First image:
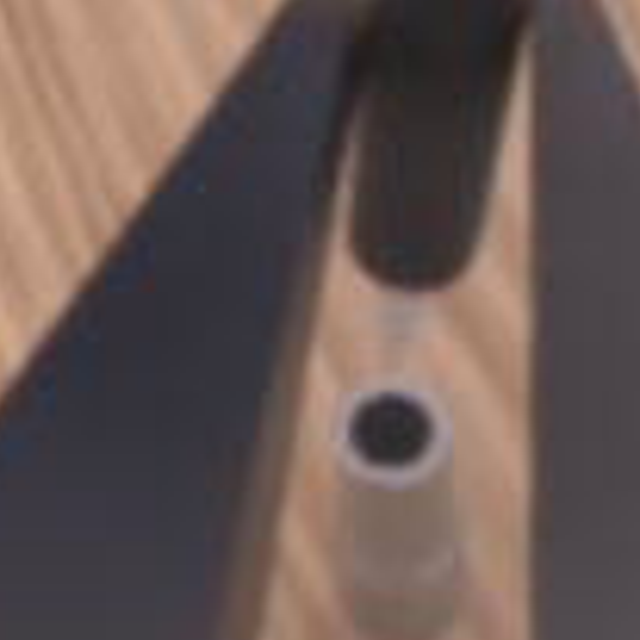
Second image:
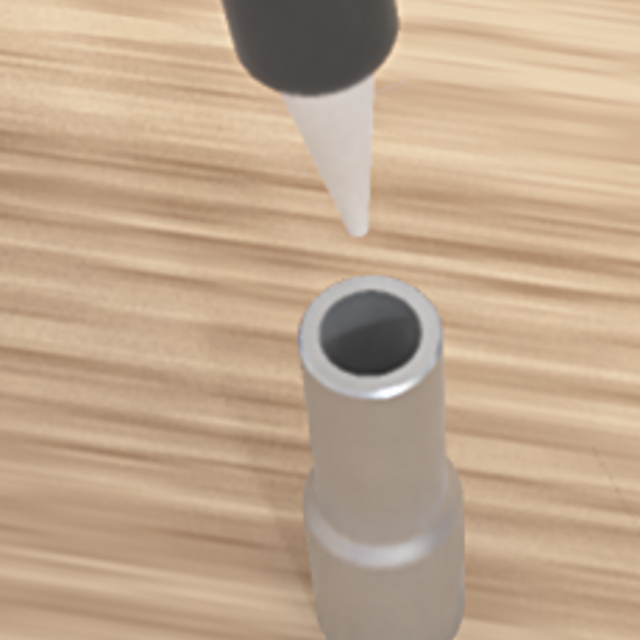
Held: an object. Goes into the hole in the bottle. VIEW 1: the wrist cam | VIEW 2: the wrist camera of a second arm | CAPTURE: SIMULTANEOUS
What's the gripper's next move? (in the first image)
Swing the object's back end 6° to the left, pivoting on its bottom. Shift the object 0.6 mm to the left. Then slide it straight in.
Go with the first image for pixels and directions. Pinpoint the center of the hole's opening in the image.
(390, 430)
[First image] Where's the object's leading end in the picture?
(391, 364)
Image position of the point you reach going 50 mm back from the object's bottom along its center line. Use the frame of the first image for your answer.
(428, 136)
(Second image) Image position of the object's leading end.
(357, 227)
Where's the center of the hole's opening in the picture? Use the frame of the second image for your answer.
(370, 333)
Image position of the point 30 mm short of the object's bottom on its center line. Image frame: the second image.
(317, 37)
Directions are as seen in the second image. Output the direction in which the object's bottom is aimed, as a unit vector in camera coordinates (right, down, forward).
[0.07, 0.42, 0.91]
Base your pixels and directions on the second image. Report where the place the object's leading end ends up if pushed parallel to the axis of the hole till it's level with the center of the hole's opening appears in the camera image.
(366, 337)
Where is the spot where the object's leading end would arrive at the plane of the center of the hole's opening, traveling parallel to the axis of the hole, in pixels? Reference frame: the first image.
(396, 430)
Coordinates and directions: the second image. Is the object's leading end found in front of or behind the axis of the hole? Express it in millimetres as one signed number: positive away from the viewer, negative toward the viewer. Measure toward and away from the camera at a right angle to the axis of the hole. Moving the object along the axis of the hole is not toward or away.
-0.5
